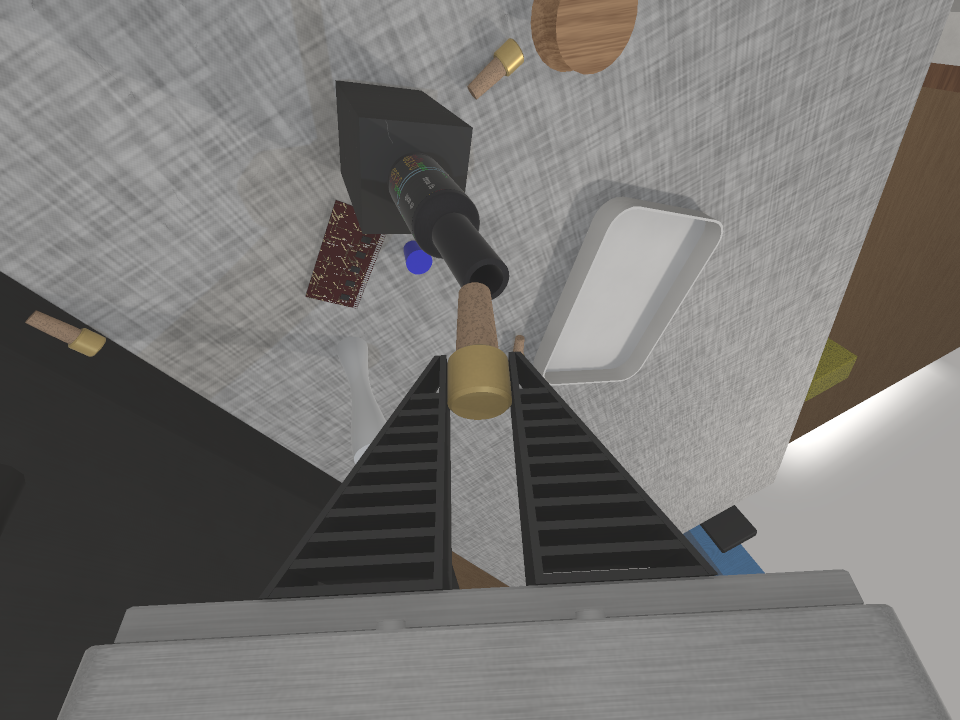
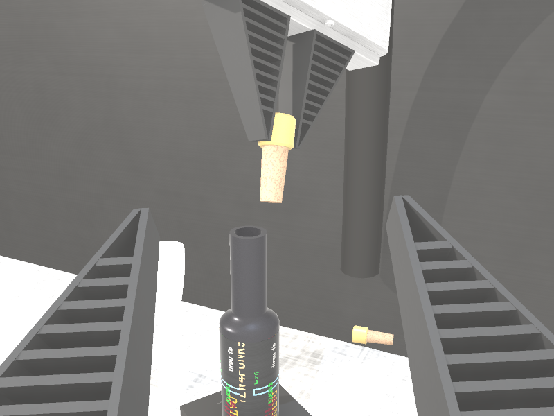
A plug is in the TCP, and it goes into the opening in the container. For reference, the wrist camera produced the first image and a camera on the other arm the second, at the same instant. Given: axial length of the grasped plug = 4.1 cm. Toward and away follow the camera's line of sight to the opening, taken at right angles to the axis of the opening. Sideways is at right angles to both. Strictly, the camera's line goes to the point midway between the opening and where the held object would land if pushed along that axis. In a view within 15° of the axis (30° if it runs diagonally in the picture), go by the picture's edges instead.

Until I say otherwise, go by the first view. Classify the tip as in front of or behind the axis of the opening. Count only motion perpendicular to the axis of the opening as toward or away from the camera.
in front
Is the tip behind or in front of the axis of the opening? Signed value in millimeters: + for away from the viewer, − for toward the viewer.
-9.3
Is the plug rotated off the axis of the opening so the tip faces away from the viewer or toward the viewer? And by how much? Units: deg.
toward, 2.8 degrees
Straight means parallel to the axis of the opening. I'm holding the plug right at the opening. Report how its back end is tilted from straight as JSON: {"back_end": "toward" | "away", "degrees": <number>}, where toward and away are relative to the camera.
{"back_end": "away", "degrees": 2.8}
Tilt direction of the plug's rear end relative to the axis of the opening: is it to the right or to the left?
left
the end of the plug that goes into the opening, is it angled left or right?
right
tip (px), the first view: (474, 294)
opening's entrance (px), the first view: (486, 281)
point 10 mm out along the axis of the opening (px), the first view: (496, 295)
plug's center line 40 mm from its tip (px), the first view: (480, 404)
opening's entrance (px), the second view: (248, 232)
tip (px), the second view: (270, 202)
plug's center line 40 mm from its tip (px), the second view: (278, 117)
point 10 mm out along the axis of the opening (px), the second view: (248, 211)
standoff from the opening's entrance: 14.1 mm
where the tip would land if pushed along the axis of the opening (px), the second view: (270, 230)
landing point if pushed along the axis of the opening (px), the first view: (460, 272)
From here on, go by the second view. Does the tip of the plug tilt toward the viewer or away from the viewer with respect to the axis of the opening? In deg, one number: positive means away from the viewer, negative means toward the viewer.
-20.9
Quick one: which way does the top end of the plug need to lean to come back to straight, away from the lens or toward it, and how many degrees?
Toward the lens, 20.9°
